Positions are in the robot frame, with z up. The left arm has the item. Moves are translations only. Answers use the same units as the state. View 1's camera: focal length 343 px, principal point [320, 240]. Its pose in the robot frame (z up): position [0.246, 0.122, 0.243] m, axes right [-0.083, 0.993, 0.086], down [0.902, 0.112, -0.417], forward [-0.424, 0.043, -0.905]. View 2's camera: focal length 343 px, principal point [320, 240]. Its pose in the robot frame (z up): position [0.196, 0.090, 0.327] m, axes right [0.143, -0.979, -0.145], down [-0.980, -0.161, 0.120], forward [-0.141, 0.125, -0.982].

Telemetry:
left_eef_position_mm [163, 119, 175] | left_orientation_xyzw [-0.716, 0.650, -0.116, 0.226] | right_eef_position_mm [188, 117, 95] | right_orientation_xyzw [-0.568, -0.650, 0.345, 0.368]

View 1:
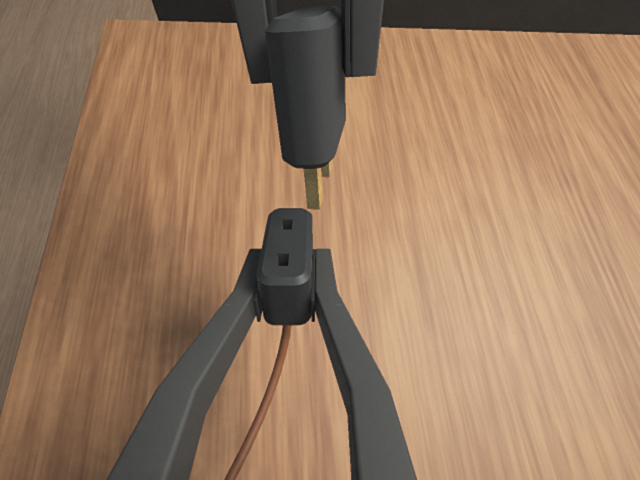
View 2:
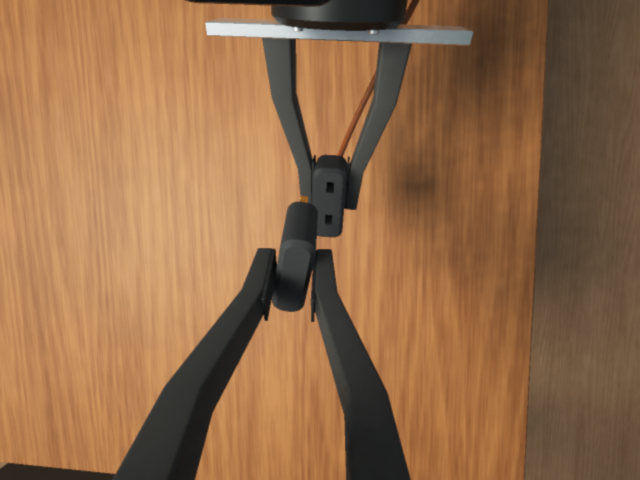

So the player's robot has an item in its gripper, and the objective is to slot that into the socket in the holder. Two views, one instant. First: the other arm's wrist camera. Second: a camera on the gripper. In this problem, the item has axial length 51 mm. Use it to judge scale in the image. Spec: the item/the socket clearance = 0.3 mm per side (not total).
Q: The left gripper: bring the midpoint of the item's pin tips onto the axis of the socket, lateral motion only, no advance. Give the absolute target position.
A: [161, 105, 172]

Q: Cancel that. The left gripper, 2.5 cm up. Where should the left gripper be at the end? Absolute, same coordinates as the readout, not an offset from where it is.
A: [163, 119, 200]
